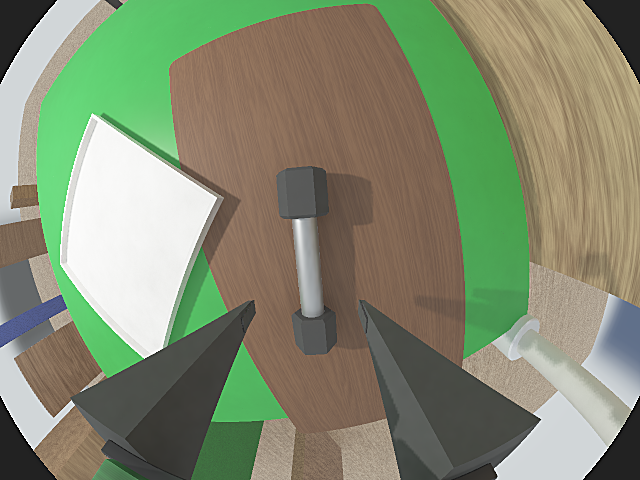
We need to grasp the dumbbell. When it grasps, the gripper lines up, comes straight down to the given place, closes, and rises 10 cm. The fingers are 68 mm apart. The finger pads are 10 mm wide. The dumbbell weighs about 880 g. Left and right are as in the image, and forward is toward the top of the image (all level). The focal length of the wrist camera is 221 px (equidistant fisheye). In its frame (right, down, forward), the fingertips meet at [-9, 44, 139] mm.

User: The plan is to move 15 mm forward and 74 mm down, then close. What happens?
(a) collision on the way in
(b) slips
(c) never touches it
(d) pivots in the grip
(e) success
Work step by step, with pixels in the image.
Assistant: Open fingertips: [275, 257] and [346, 256]
Their height above the table: 27 mm
Way in: clear.
The fingers overlap it by 5 mm from their tips.
They meet a corner or a slope.
That's too steep for friction to hold.
Answer: b

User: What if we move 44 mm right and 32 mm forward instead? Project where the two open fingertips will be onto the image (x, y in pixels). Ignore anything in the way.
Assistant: [320, 261] and [425, 258]

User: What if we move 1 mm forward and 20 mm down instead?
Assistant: [262, 293] and [353, 292]

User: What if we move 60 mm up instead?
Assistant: [221, 364] and [379, 368]

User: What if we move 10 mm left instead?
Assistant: [241, 305] and [343, 306]

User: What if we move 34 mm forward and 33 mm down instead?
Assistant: [263, 246] and [353, 245]

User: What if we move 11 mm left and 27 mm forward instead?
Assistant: [235, 268] and [343, 267]

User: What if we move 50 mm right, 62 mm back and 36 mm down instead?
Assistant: [327, 348] and [398, 343]

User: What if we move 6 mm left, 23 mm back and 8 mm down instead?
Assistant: [254, 328] and [346, 329]
